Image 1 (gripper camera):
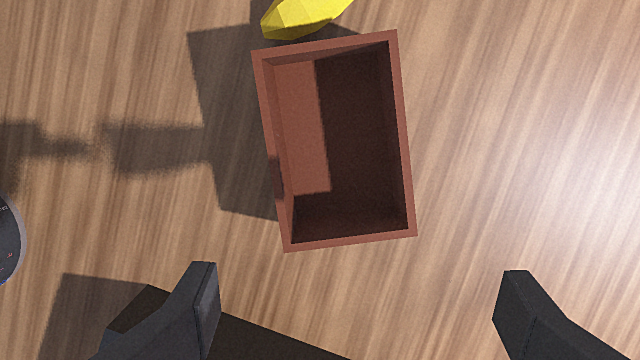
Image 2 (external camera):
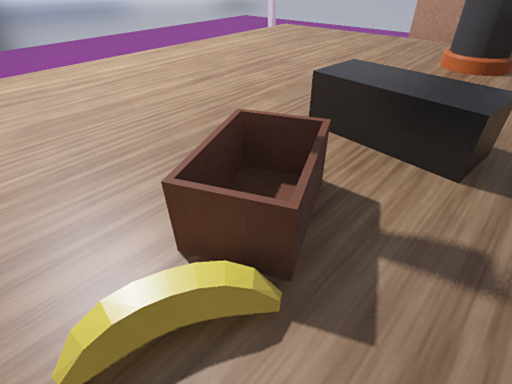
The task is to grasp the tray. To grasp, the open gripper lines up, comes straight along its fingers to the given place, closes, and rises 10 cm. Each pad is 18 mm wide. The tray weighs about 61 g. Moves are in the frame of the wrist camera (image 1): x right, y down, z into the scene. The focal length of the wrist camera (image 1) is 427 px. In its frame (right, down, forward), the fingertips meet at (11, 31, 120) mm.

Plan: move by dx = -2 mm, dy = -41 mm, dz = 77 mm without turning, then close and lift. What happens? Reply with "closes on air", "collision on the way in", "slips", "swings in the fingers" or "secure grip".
secure grip

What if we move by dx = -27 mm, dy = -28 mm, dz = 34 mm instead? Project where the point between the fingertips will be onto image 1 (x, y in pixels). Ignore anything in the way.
(273, 190)

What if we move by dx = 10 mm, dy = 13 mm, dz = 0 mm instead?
(392, 335)

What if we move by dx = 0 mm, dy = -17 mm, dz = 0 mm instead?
(357, 229)

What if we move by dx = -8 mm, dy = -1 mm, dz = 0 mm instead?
(327, 286)
